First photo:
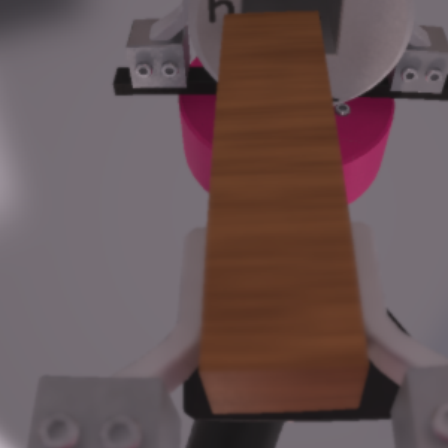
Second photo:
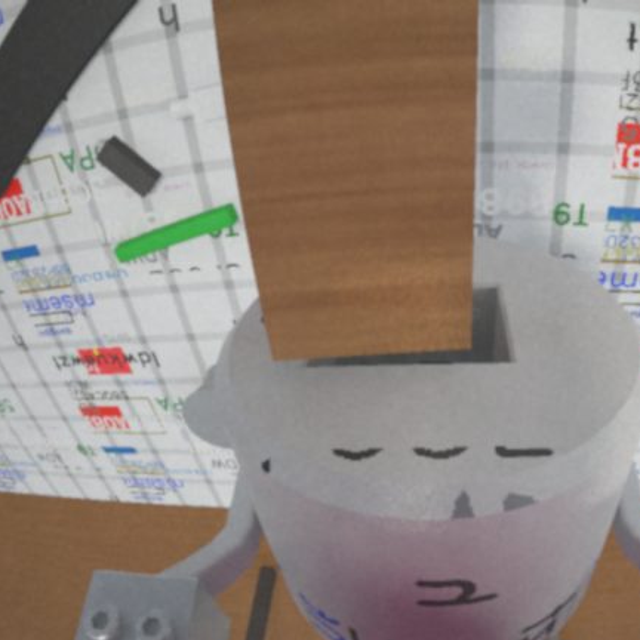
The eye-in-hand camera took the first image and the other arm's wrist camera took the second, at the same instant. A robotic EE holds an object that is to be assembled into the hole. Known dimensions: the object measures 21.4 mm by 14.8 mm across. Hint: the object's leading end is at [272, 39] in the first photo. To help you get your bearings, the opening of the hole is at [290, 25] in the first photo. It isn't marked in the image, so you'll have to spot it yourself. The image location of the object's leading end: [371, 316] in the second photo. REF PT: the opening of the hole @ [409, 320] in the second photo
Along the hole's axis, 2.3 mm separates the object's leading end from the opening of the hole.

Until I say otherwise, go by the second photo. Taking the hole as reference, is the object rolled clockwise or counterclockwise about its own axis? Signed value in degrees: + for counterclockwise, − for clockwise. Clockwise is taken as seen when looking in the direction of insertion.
4
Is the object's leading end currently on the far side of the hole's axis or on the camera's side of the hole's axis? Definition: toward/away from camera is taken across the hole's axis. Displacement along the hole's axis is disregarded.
Camera's side
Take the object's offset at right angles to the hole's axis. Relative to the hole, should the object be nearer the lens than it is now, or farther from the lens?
Farther
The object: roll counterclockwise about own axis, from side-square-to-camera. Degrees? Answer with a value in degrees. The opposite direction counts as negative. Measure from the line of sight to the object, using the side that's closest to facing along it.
-4
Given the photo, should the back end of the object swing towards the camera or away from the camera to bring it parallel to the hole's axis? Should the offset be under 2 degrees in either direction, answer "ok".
ok
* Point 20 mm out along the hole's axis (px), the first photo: [294, 74]
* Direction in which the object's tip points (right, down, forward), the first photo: [-0.03, -0.75, 0.66]
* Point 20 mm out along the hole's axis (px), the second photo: [403, 164]
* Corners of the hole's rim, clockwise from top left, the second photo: [325, 288], [497, 284], [511, 360], [305, 364]
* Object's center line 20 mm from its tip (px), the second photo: [358, 151]
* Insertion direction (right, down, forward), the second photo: [0.00, 0.74, 0.67]
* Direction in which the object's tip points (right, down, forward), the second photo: [0.00, 0.74, 0.67]
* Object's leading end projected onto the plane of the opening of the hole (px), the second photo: [373, 332]
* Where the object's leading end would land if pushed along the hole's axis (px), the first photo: [271, 33]
